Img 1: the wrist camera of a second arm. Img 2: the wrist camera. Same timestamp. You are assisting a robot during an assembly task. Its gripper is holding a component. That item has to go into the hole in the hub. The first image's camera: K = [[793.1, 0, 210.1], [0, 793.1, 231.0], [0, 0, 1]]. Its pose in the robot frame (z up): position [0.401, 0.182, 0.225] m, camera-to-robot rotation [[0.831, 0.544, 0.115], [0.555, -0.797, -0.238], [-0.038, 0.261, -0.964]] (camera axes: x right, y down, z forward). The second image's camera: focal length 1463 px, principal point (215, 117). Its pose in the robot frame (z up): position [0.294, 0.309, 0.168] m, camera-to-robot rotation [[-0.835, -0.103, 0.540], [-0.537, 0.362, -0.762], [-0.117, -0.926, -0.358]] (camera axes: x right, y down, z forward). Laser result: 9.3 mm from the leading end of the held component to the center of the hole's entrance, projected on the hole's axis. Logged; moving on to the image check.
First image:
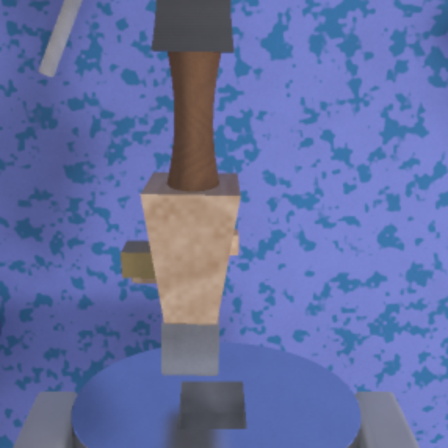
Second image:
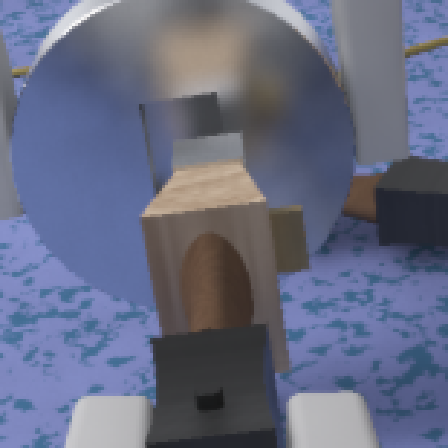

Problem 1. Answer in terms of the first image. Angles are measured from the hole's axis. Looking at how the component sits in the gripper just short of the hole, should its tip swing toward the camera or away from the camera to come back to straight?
Its tip should swing 5° away from the camera.
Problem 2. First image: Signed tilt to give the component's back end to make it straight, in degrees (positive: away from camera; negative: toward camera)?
-5°
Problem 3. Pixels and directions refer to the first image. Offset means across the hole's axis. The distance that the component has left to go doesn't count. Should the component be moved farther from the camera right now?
No
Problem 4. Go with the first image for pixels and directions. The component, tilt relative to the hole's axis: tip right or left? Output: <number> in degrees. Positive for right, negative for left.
-1
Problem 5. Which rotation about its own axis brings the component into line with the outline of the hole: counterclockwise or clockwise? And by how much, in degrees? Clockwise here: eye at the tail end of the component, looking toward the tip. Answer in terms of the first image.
1° counterclockwise
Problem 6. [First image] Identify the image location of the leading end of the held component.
(191, 359)
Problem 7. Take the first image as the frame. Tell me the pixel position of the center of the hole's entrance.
(212, 403)
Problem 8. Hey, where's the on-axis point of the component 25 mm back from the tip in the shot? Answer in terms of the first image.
(192, 248)
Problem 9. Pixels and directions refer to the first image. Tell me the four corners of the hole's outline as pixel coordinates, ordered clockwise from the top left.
(181, 381), (242, 381), (246, 429), (177, 429)
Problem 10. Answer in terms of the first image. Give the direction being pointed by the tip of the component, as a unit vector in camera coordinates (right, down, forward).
[-0.01, 0.98, 0.21]
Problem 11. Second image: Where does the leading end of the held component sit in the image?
(214, 182)
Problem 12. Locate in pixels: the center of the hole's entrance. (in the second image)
(187, 152)
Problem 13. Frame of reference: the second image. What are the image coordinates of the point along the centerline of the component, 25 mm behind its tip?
(216, 251)
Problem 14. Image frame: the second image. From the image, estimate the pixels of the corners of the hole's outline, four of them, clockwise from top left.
(138, 104), (216, 92), (234, 199), (158, 211)
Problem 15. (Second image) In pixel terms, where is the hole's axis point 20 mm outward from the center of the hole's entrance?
(186, 194)
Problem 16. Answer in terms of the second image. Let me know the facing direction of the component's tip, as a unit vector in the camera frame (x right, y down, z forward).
[-0.01, -0.41, 0.91]
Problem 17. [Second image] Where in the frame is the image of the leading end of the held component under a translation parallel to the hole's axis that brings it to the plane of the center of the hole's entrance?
(214, 163)
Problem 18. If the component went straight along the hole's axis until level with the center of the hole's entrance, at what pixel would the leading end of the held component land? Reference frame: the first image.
(191, 397)
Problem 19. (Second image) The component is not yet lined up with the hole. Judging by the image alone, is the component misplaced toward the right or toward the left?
Toward the right
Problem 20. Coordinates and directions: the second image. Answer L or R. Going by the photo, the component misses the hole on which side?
R
